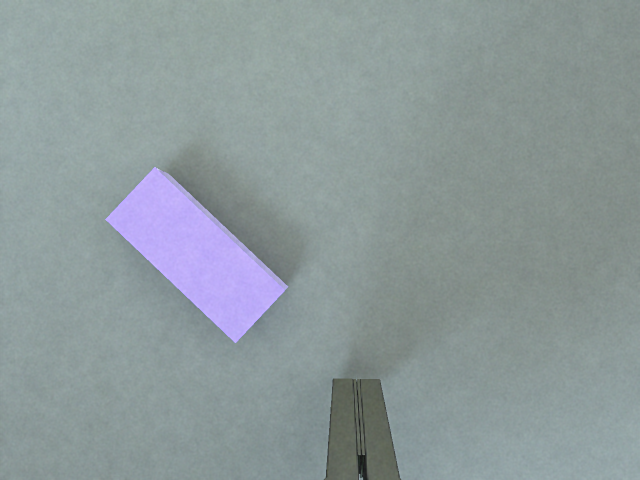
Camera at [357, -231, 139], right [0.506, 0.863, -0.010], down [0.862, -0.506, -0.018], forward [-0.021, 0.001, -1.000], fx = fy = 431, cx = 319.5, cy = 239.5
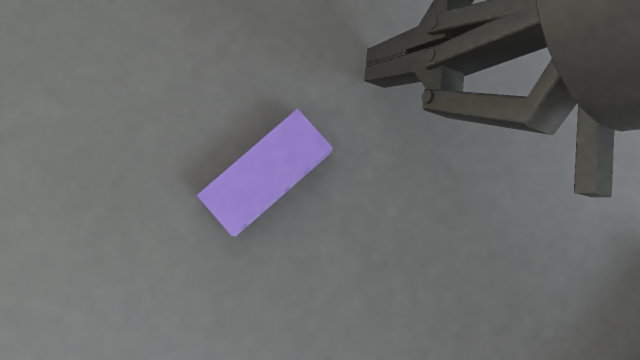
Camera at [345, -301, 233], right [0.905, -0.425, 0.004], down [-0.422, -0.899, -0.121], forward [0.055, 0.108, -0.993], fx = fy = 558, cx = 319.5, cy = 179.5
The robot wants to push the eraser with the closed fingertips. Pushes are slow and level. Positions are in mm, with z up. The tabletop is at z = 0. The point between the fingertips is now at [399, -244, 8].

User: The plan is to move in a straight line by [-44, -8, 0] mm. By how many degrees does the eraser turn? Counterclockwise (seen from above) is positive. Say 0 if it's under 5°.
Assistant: 8

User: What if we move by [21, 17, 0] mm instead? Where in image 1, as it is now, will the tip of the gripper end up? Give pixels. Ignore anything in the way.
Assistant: [438, 424]

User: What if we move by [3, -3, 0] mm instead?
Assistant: [350, 405]

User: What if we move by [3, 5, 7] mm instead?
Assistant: [377, 397]

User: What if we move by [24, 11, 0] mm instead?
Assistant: [427, 439]

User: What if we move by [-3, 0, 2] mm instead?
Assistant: [350, 384]
